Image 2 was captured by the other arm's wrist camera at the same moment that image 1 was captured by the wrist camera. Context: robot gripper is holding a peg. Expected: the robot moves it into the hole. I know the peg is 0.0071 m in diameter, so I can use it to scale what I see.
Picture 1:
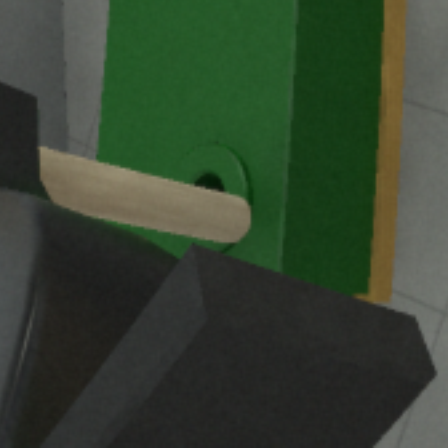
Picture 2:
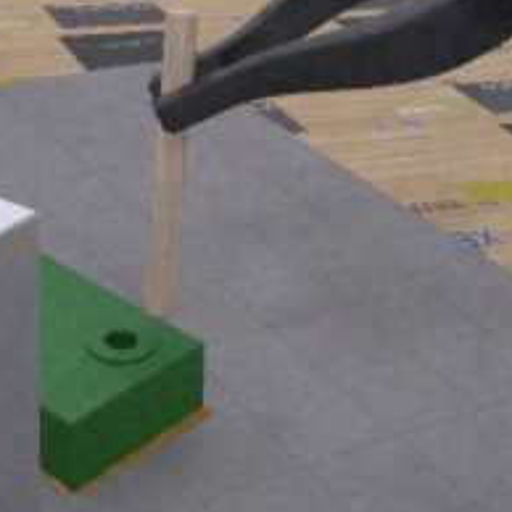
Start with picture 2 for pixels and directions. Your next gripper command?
Swing the peg's rear end 4° to the left and 12° nearer to the camera, pivoting on its tip. Move the peg 9.3 mm to the left and 5.3 mm nearer to the camera. Then push it straight in.
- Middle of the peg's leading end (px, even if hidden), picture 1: (233, 219)
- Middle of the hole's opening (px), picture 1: (204, 199)
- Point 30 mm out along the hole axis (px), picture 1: (46, 188)
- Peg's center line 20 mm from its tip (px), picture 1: (150, 202)
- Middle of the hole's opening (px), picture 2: (121, 338)
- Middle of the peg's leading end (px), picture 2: (159, 314)
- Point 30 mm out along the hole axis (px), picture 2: (119, 234)
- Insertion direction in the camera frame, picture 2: [0.00, 0.83, 0.56]
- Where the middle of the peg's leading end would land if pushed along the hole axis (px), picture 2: (159, 326)
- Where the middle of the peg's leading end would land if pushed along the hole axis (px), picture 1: (251, 220)
